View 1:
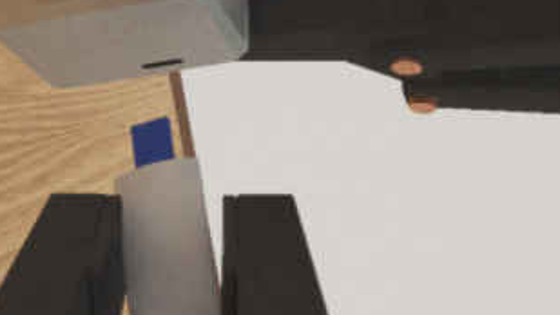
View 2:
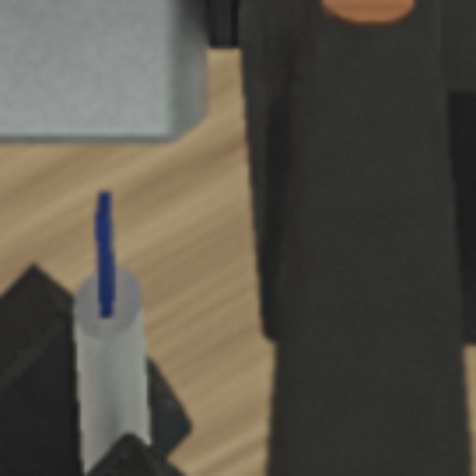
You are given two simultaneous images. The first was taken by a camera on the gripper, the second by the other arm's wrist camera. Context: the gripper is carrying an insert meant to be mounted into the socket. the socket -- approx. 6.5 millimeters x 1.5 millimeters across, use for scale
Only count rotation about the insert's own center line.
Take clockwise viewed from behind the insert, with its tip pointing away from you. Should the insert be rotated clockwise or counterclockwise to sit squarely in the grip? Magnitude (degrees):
Clockwise, 21°
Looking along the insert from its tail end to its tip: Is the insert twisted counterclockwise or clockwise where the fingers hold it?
Counterclockwise
